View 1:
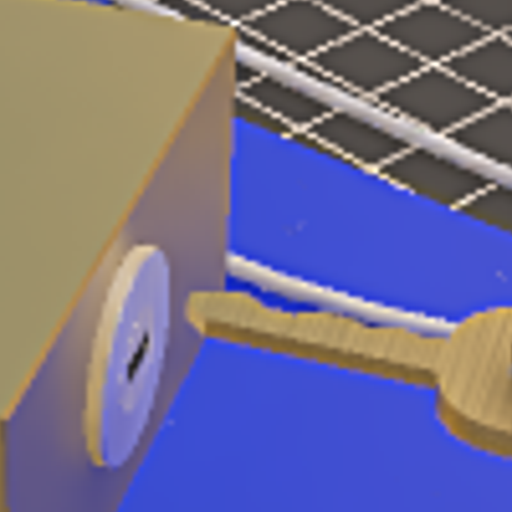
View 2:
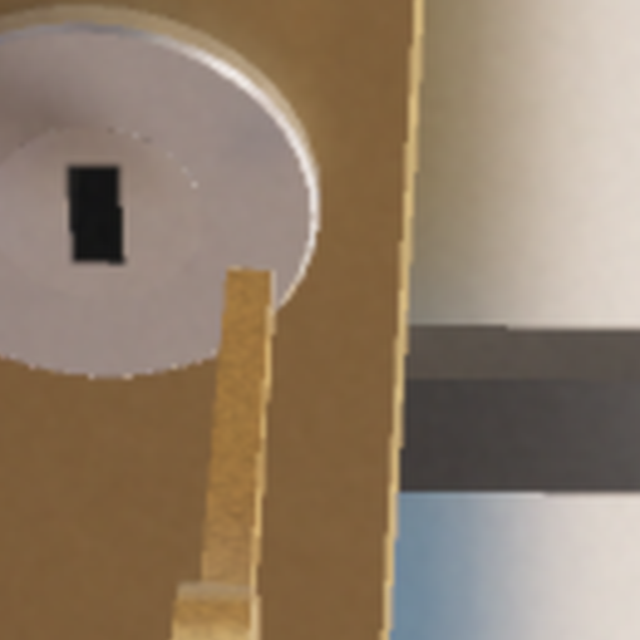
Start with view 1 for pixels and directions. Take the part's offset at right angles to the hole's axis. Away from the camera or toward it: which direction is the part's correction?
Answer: Away from the camera.

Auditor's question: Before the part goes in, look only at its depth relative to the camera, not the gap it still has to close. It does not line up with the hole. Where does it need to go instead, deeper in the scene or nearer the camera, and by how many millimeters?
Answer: Deeper in the scene, 5.9 mm

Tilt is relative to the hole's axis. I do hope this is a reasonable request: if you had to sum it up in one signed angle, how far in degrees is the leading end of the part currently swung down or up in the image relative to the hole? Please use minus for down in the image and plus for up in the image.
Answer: +1.7°

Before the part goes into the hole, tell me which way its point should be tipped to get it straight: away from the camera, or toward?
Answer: Away

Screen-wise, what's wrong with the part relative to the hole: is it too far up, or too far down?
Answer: It's too far up on the screen.

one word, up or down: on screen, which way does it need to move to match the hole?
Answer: down

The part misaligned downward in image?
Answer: No
